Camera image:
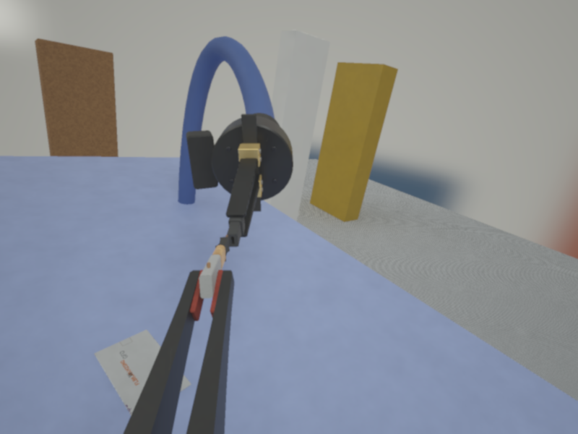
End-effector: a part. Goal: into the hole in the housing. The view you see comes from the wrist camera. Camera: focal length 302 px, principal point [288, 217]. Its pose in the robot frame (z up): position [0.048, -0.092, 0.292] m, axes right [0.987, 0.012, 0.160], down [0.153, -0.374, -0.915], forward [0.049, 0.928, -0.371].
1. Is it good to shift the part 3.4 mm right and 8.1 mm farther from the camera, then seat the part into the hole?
Not yet. Tilt the part's tail end 20 deg farther from the camera, pivoting on its leading end. Then make that move, and guide it straight in.
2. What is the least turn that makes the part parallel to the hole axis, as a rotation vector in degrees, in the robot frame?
[20, 1, -1]
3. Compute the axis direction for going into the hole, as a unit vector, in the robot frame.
[-0.05, 0.99, 0.14]
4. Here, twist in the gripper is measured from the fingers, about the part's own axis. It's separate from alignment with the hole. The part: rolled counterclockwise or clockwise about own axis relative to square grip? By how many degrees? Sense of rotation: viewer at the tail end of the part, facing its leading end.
Hard to tell from this view: somewhere between 8 deg clockwise and 28 deg counterclockwise. I'd look again from closer, or from another side.
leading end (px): [227, 238]
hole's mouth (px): [232, 240]
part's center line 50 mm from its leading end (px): [214, 267]
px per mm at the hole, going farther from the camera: 1.3
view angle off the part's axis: 16 deg
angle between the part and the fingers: 34 deg
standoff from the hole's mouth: 10.1 mm
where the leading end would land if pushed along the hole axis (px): [230, 228]
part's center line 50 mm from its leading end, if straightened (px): [209, 301]
